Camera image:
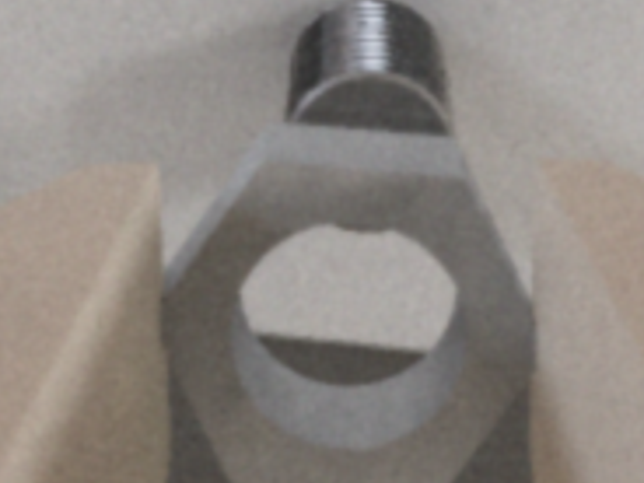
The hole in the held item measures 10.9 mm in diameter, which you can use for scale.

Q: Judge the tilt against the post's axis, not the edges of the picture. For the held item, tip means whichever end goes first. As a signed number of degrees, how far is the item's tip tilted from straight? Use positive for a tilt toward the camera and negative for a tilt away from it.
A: -7.6°

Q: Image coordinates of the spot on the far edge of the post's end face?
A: (368, 234)

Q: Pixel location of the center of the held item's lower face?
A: (348, 283)

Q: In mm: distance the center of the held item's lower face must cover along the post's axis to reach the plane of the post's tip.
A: 11.3 mm

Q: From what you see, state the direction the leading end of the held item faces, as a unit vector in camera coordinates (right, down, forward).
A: [0.02, -0.17, 0.99]

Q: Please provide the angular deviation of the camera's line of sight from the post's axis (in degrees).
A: 20.9

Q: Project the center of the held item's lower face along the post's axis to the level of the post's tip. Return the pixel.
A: (349, 198)

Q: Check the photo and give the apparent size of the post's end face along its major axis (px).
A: 173

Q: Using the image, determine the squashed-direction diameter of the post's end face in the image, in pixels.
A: 161

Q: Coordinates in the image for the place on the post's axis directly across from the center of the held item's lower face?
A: (370, 235)

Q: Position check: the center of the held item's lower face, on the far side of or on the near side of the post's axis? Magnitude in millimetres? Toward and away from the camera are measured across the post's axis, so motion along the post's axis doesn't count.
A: 2.6 mm to the far side

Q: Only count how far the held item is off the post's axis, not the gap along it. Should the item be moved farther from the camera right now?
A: No

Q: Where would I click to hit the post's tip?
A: (369, 154)

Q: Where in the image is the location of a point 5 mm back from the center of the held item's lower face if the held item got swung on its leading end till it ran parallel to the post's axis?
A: (347, 326)
